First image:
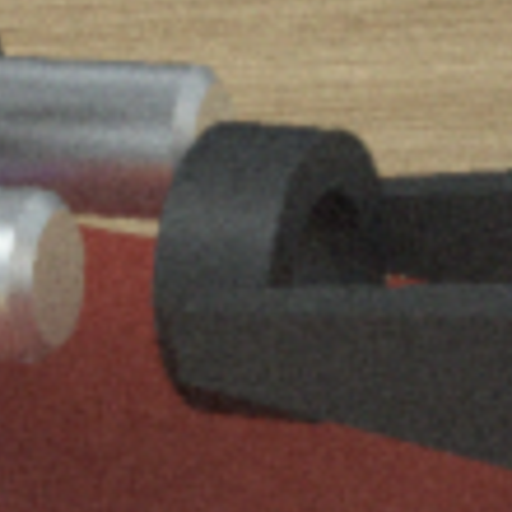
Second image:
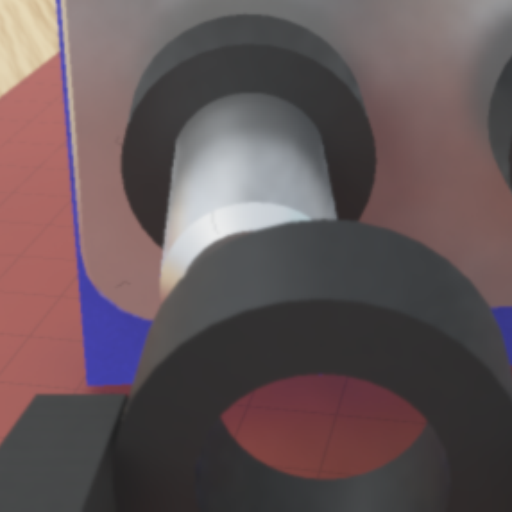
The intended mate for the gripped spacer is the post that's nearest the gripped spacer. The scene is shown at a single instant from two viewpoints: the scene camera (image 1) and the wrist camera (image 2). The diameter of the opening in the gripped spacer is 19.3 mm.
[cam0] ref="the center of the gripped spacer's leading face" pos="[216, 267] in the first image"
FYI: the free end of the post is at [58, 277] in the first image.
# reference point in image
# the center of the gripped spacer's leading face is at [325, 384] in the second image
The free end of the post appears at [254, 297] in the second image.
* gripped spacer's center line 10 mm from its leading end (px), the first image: [299, 275]
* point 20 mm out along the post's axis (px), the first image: [230, 289]
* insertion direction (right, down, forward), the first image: [-0.94, -0.11, 0.33]
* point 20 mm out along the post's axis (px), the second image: [259, 416]
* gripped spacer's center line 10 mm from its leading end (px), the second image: [323, 456]
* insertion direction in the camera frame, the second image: [-0.09, -0.33, 0.94]
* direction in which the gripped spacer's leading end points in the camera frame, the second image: [0.00, -0.32, 0.95]
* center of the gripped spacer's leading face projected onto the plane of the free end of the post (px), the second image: [313, 292]
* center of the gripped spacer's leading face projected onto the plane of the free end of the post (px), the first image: [78, 258]
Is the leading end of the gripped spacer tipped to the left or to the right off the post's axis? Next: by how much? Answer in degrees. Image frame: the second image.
right, 5.1°
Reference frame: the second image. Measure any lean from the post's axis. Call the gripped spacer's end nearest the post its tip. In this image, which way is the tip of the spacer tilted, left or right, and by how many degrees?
Right, 5.1 degrees
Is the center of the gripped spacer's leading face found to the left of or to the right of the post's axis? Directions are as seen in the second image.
right
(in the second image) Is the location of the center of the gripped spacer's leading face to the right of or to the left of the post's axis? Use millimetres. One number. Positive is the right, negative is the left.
5.8
